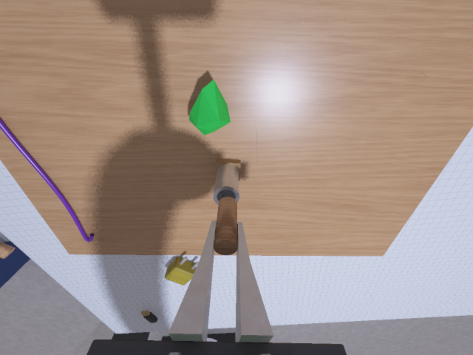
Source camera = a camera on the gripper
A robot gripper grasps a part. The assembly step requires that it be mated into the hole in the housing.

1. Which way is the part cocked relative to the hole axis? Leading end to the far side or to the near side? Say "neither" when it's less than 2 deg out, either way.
neither
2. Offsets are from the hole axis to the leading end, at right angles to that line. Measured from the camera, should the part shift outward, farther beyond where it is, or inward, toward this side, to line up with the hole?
Inward
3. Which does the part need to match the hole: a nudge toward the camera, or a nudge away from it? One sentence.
It needs a nudge toward the camera.
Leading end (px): [227, 204]
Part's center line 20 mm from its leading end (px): [226, 222]
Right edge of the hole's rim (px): [235, 197]
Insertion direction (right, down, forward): [0.00, -0.53, 0.85]
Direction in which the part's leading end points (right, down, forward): [0.00, -0.55, 0.84]
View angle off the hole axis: 38.6 deg
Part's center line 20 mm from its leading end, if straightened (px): [226, 222]
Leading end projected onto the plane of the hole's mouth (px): [228, 199]
